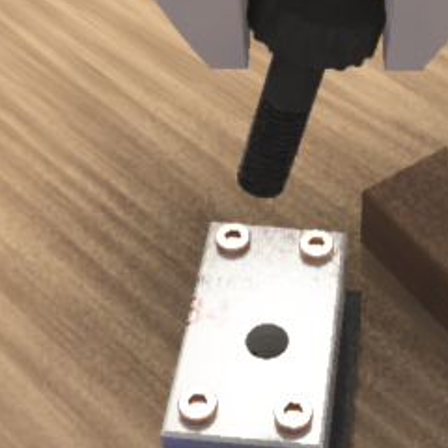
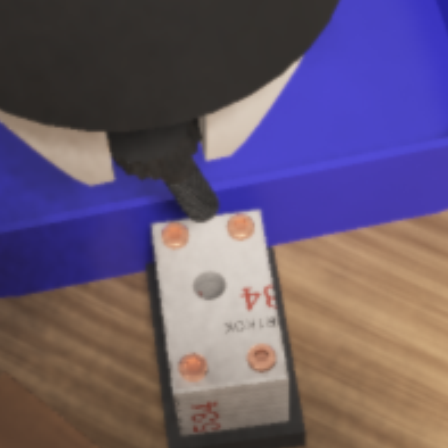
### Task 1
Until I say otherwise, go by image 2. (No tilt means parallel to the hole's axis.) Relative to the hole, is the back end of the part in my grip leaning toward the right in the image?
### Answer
No
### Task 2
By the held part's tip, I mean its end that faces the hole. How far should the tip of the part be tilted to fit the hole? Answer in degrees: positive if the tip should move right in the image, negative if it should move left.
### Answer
-14.3°
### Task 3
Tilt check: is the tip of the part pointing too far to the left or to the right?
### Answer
right
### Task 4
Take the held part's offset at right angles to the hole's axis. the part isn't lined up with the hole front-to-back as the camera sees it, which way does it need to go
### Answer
back, away from the camera
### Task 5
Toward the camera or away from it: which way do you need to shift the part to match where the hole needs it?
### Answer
Away
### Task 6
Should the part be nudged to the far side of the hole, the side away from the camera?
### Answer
Yes
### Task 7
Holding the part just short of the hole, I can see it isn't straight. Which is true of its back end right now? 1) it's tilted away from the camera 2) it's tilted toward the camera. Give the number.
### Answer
2
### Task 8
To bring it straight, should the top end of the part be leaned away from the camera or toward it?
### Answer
Lean it 5.1 degrees away from the camera.
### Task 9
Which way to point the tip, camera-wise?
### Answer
Toward the camera.
